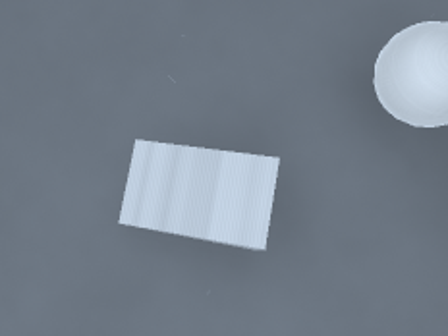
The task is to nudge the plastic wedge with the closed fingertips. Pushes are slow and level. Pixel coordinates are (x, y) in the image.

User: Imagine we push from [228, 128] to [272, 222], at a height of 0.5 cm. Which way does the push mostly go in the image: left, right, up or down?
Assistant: down

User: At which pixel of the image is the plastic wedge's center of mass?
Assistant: [214, 196]

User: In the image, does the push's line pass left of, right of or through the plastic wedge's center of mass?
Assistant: Right of it

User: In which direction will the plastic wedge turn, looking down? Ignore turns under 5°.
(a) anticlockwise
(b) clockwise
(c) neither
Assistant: b
